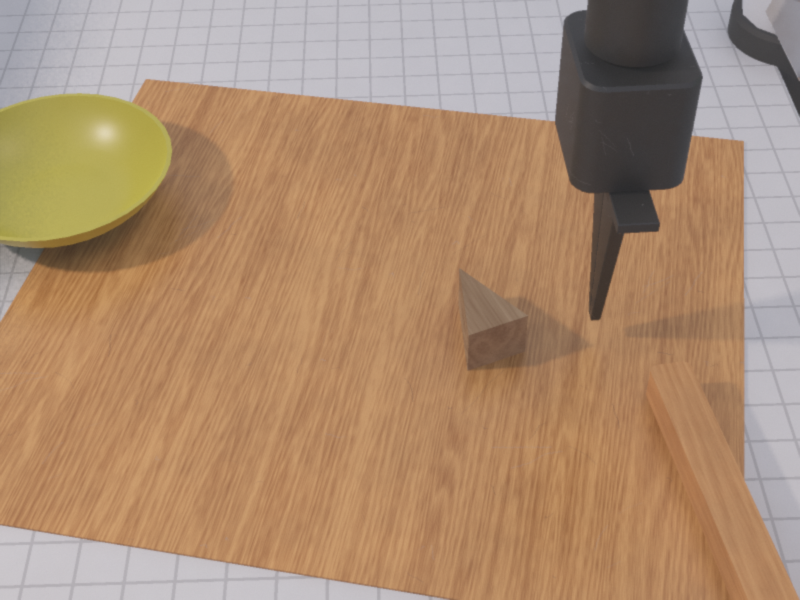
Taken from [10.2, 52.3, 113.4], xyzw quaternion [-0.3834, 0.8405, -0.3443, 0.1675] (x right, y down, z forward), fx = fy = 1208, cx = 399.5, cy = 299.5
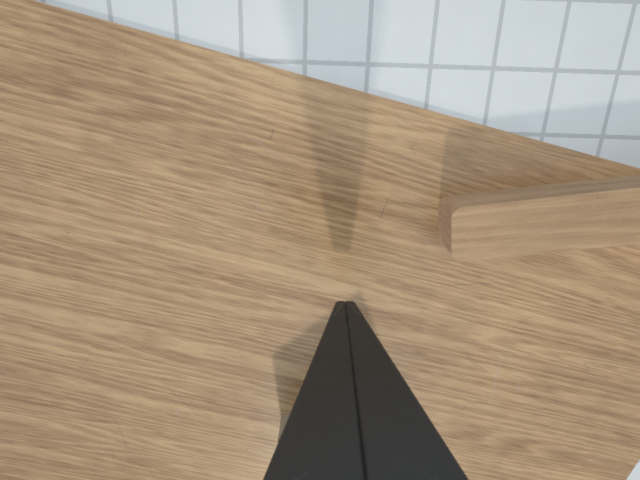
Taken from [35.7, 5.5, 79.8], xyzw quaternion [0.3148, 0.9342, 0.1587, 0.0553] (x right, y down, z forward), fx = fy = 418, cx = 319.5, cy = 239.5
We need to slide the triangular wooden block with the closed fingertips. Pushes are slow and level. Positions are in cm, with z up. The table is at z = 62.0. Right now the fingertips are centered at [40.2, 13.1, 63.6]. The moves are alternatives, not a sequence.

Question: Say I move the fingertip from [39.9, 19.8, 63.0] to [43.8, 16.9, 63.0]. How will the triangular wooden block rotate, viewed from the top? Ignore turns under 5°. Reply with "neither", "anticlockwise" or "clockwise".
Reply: anticlockwise

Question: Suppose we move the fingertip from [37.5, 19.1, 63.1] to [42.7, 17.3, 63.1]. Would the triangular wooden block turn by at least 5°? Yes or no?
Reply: Yes

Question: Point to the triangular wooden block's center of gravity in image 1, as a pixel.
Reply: [484, 323]

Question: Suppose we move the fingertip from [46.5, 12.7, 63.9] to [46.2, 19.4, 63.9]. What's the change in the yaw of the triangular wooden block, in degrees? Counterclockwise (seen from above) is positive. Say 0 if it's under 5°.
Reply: 49

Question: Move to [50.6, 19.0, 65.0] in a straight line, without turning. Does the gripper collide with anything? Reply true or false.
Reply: true

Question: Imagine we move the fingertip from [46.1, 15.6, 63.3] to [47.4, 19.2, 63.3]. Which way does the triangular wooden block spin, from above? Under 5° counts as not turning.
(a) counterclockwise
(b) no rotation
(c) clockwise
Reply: a
